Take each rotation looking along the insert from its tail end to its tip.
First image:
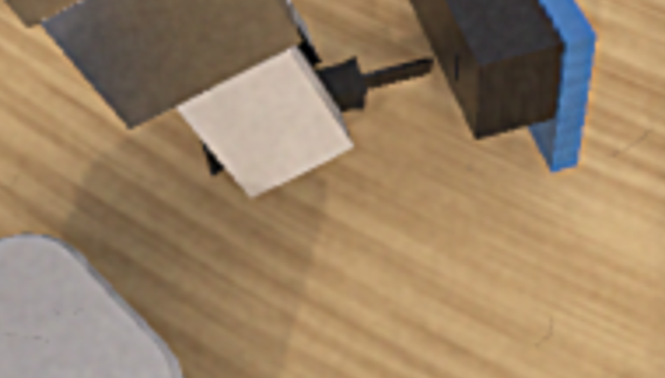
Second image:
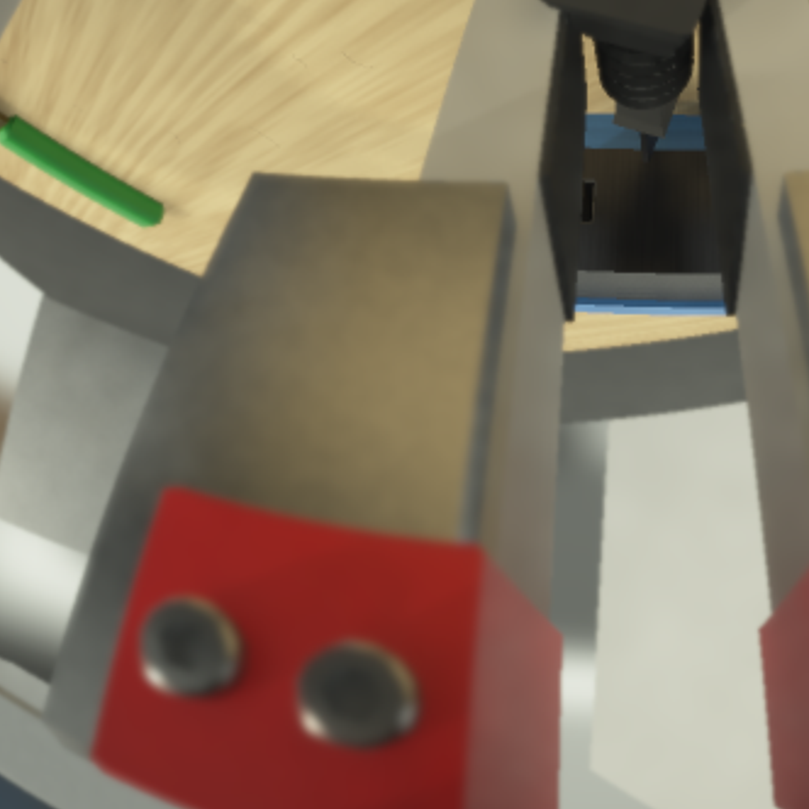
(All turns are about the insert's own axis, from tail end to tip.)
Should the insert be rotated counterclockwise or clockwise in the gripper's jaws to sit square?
counterclockwise
